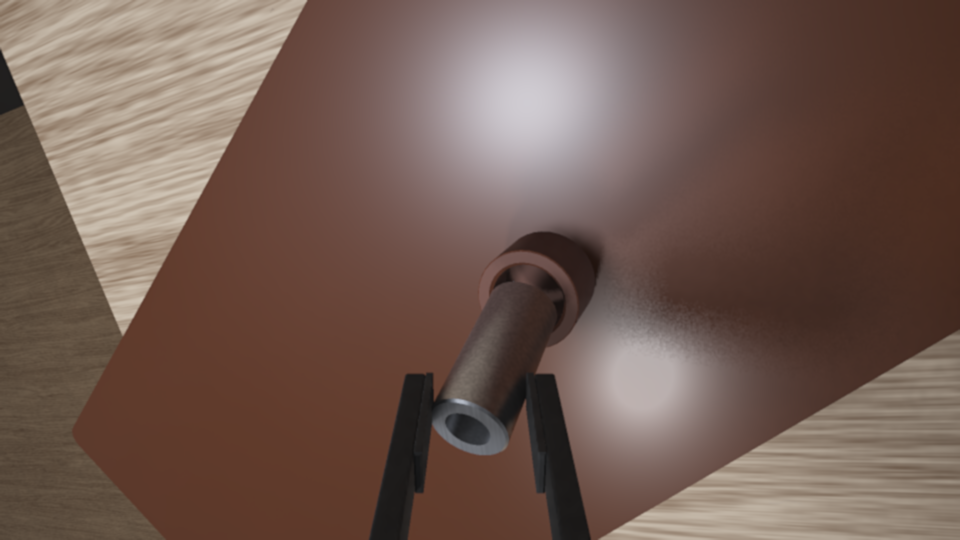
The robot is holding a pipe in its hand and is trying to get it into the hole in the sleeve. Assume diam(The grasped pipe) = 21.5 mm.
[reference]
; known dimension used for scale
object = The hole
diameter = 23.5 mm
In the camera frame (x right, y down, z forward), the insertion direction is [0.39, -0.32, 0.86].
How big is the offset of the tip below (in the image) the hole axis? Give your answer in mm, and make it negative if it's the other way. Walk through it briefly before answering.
Tip at [522, 309], hole at [526, 301]
Gap along the axis ≈ 6.1 mm
Pushed straight in, it lands at [529, 301]
Its miss has a component of 0.2 px down in the image
Scale that way ≈ 2.94 px/mm
Offset = 0.2 / 2.94 = 0.1 mm
Answer: 0.1
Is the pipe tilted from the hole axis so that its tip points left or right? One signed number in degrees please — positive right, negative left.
-1
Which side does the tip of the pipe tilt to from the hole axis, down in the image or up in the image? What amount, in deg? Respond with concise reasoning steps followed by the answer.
Tip at [522, 309]
30 mm back along its center line: [489, 382]
If it were straight, that would be at [484, 352]
The difference has a component of 32.3 px down in the image
At about 3.31 px/mm, that's 32.3 / 3.31 = 9.8 mm
Its rear end leans asin(9.8 / 30) = 19° that way, so its tip points up in the image
Answer: up, 19°
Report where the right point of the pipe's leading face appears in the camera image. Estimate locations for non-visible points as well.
[556, 314]
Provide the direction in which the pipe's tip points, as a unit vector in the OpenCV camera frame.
[0.35, -0.61, 0.71]
